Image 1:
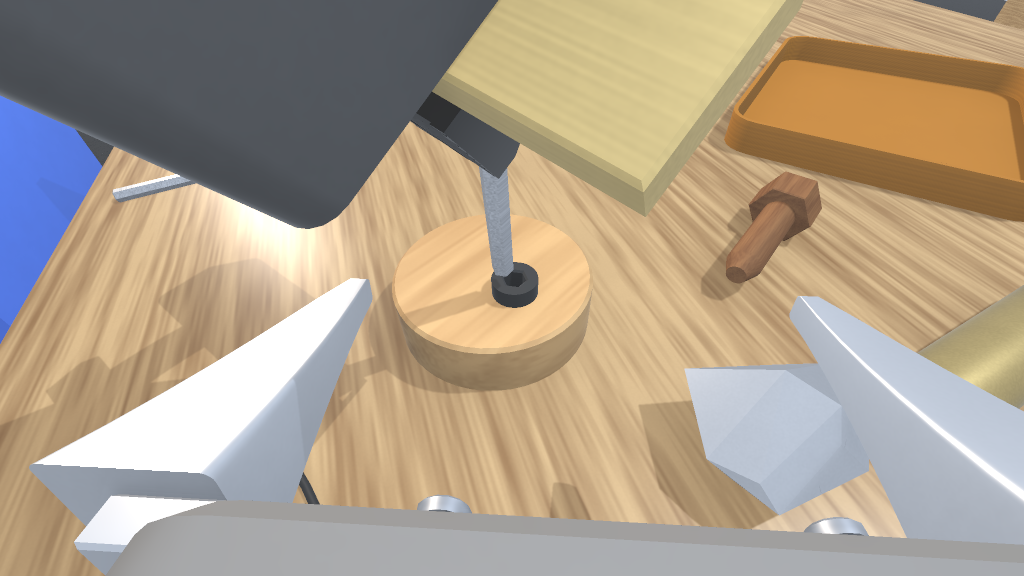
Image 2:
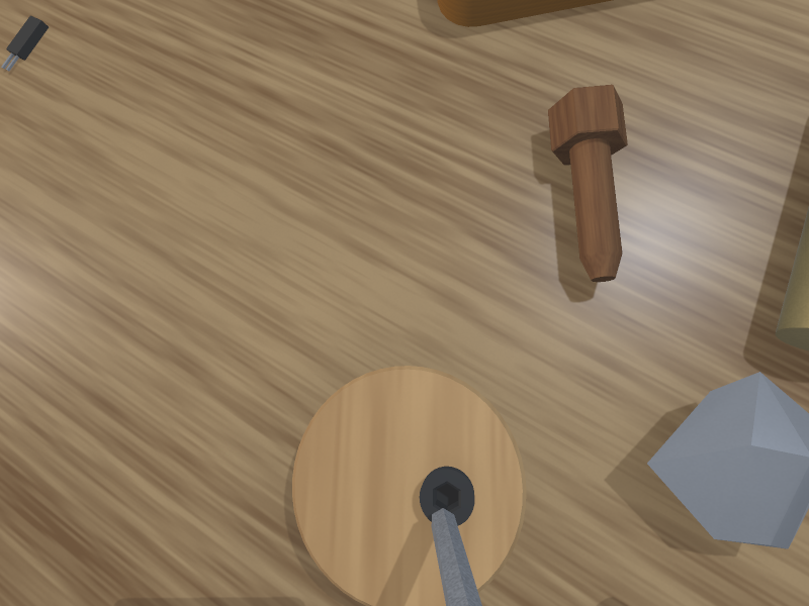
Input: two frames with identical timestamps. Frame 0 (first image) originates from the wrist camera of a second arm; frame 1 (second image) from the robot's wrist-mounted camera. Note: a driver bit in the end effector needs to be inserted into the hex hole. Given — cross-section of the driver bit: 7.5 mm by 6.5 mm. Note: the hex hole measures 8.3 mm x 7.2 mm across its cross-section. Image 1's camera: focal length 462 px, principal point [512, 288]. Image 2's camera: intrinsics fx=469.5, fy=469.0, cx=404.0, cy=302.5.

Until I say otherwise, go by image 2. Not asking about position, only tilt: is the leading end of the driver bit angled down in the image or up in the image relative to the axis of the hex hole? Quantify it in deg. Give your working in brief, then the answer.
Leading end at [442, 520]
30 mm back along its center line: [457, 579]
If it were straight, that would be at [436, 552]
The difference has a component of 28.1 px down in the image
At about 4.84 px/mm, that's 28.1 / 4.84 = 5.8 mm
Its back end leans asin(5.8 / 30) = 11° that way, so its leading end points up in the image
Answer: 11 degrees up
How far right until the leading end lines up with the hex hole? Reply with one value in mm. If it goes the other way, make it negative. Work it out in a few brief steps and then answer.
Leading end at [442, 520], hex hole at [446, 498]
Gap along the axis ≈ 7.2 mm
Pushed straight in, it lands at [443, 514]
Its miss has a component of 3.5 px left
Scale that way ≈ 3.29 px/mm
Offset = 3.5 / 3.29 = 1.1 mm
Answer: +1.1
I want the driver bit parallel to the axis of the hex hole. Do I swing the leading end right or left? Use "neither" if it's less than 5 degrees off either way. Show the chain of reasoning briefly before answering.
Leading end at [442, 520]
30 mm back along its center line: [457, 579]
If it were straight, that would be at [436, 552]
The difference has a component of 19.9 px right
At about 4.45 px/mm, that's 19.9 / 4.45 = 4.5 mm
Its back end leans asin(4.5 / 30) = 9° that way, so its leading end points left
Answer: Right
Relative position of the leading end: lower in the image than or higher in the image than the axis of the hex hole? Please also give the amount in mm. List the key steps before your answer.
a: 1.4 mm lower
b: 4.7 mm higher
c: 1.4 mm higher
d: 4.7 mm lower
Leading end at [442, 520], hex hole at [446, 498]
Gap along the axis ≈ 7.2 mm
Pushed straight in, it lands at [443, 514]
Its miss has a component of 16.5 px down in the image
Scale that way ≈ 3.5 px/mm
Offset = 16.5 / 3.5 = 4.7 mm
Answer: d
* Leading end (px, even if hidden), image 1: [502, 268]
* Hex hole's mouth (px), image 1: [514, 277]
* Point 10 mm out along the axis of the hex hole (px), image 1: [514, 256]
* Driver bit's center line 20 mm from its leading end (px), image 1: [499, 232]
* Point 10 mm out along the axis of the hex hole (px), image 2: [445, 505]
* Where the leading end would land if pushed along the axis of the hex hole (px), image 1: [503, 283]
